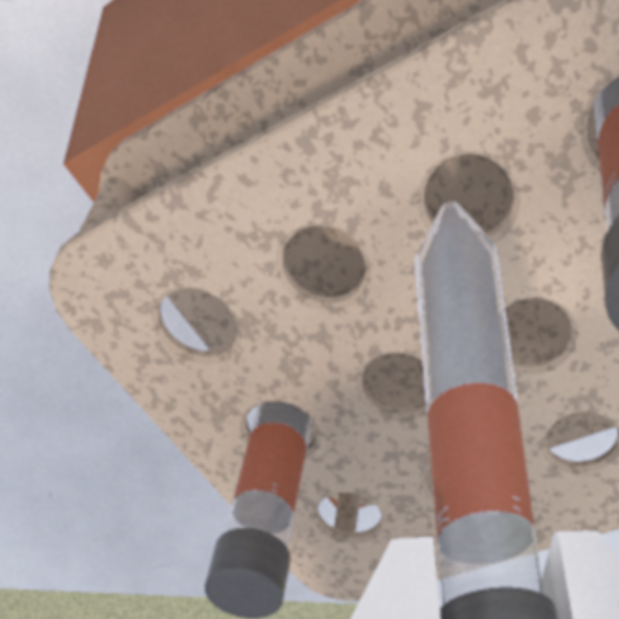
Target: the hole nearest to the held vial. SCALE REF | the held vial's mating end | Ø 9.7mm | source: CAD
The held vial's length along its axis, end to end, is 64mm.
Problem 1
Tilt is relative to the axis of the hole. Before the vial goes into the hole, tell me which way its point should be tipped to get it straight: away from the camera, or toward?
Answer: Away
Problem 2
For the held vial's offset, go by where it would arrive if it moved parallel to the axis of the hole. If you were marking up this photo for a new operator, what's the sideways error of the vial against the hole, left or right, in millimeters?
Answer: Left, 2.2 mm
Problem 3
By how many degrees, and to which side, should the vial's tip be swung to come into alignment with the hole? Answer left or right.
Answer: 7 degrees, right
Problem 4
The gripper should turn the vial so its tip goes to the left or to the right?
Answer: So the tip goes to the right.
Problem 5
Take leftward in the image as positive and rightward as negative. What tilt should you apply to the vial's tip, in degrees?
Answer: -7°
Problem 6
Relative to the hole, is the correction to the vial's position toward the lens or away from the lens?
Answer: Away from the lens
